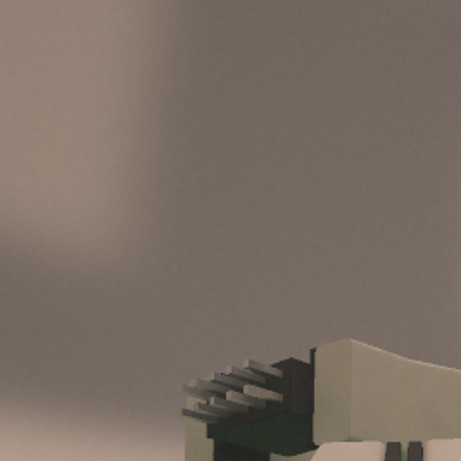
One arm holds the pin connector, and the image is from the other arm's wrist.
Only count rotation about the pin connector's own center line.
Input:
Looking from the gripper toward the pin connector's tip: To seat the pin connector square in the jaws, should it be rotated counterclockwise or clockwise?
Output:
counterclockwise
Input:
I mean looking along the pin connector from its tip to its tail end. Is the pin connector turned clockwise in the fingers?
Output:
no
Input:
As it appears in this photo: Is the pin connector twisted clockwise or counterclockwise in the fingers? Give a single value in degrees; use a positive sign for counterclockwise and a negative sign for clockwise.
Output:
4
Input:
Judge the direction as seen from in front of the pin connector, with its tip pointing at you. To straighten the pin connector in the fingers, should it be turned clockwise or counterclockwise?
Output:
clockwise
